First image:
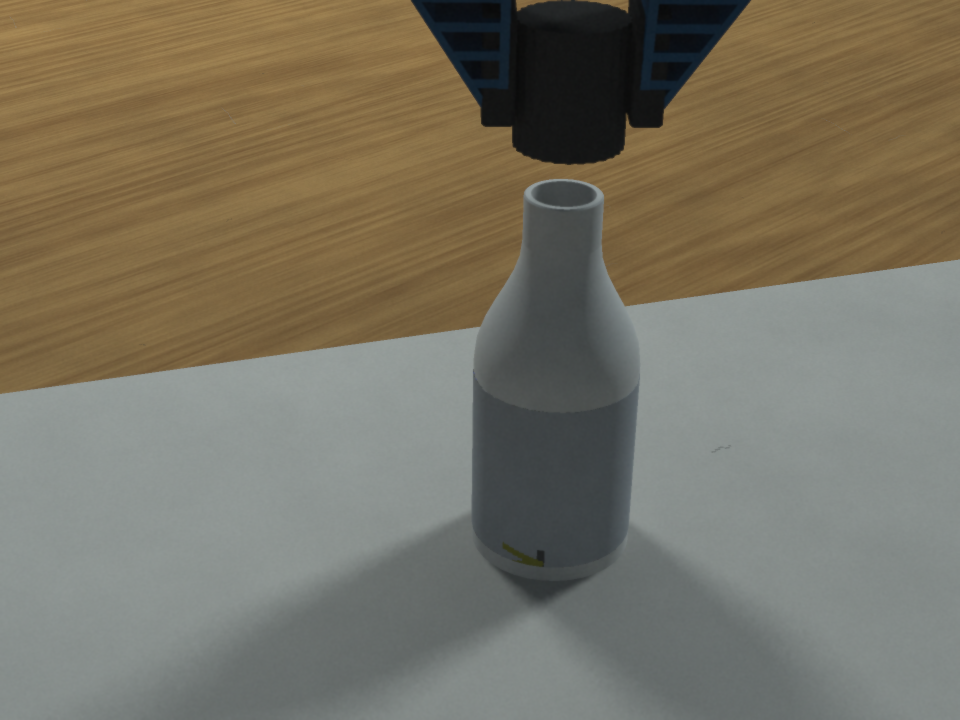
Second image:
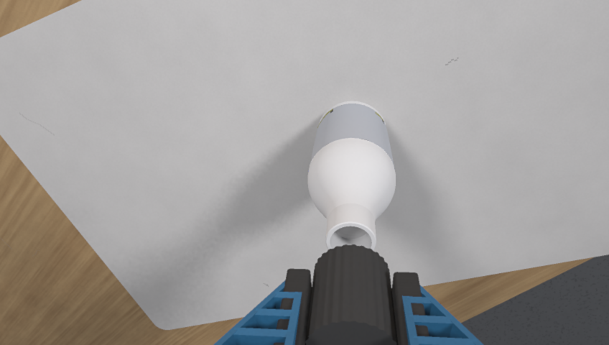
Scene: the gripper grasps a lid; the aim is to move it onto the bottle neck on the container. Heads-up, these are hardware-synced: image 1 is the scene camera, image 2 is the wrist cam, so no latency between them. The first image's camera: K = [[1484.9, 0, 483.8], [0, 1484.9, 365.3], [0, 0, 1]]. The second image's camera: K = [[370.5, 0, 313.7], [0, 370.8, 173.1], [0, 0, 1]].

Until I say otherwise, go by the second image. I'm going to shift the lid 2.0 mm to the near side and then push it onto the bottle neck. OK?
Yes. It's already straight, so go ahead.
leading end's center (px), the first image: (568, 143)
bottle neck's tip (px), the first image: (563, 193)
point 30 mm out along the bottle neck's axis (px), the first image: (569, 60)
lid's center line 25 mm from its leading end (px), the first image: (573, 28)
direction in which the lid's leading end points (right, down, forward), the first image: [-0.01, 0.87, 0.49]
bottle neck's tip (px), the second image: (350, 242)
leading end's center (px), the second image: (351, 273)
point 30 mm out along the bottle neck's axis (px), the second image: (350, 314)
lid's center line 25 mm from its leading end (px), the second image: (351, 343)
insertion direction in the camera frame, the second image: [0.09, -0.50, 0.86]
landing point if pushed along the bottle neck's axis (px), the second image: (351, 247)
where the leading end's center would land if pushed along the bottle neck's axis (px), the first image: (565, 197)
